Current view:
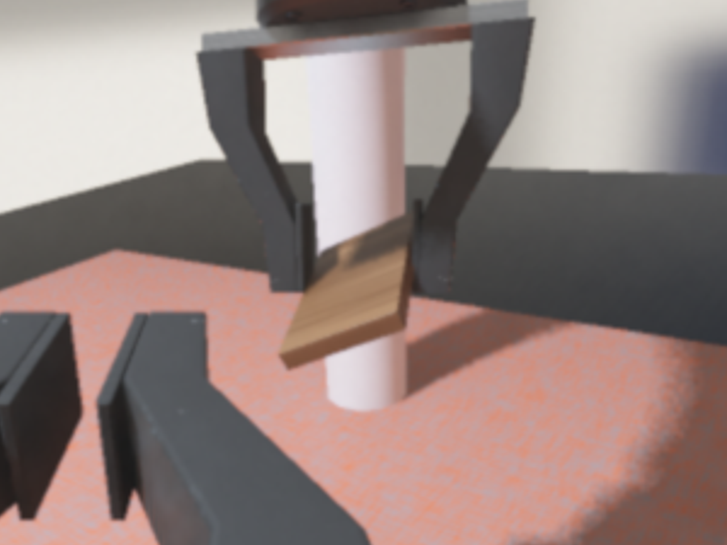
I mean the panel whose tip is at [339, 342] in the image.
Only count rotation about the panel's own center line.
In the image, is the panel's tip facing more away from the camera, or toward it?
Toward
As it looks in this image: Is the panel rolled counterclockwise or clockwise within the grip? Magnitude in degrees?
22° counterclockwise
